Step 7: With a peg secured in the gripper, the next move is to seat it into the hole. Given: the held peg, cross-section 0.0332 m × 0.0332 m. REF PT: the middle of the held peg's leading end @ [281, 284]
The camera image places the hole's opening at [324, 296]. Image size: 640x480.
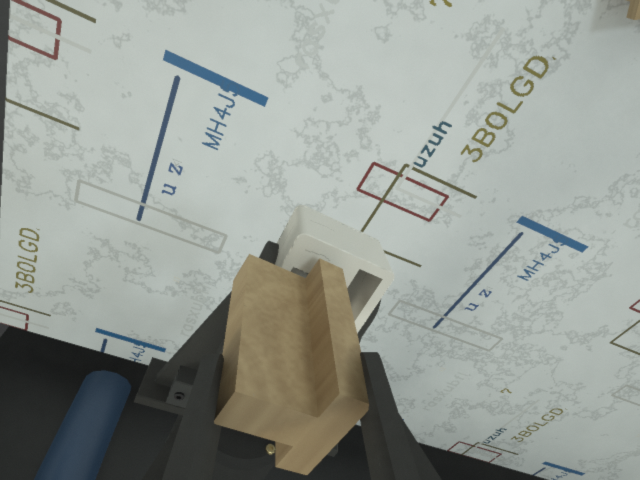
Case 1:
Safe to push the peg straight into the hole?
Not yet. Tilt the peg's tail end 6 degrees to the near side, pivoting on its leading end. Roll it 3 degrees counterclockwise, as seen from its tail end. Move the peg 16 mm right and 9 mm to the far side. Then slide it straight in.
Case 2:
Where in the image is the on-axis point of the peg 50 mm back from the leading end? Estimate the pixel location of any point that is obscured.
[283, 393]
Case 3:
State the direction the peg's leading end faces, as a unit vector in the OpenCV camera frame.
[-0.08, -0.52, 0.85]
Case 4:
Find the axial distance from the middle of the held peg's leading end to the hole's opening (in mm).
3 mm
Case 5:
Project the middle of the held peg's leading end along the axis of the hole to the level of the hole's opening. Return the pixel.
[281, 279]
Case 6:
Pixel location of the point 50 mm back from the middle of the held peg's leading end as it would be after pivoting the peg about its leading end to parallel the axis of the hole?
[279, 381]
